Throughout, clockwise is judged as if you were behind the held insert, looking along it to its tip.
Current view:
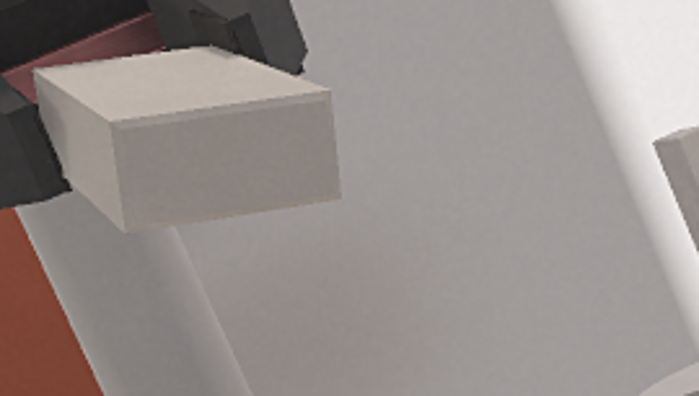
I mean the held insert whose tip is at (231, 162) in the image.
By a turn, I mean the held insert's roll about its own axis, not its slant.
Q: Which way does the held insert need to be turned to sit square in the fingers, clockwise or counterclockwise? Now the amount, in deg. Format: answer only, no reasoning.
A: Clockwise, 15°
